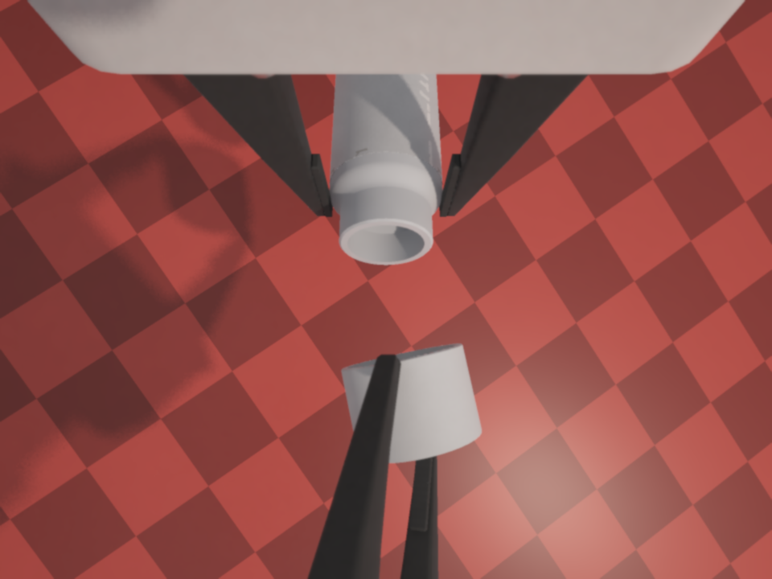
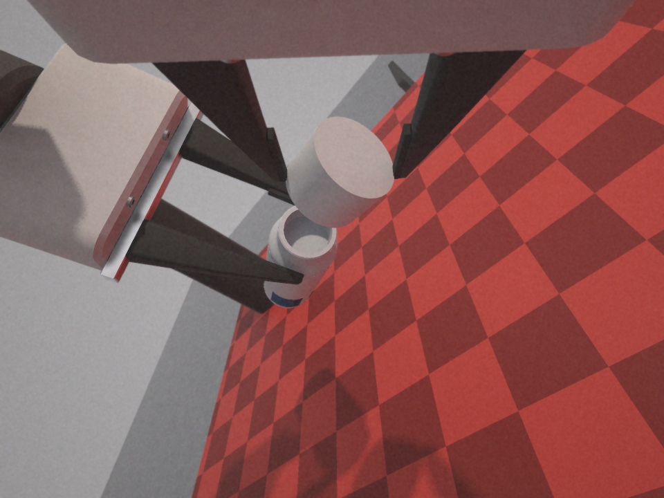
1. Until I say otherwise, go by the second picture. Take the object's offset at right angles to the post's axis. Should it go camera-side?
Yes.

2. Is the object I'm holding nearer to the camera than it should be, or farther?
It's farther than it should be.

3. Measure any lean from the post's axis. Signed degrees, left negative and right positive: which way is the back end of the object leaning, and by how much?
+16°

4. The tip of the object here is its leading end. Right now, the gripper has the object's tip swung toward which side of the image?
Left

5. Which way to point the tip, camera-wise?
Away from the camera.

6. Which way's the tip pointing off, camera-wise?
Toward the camera.
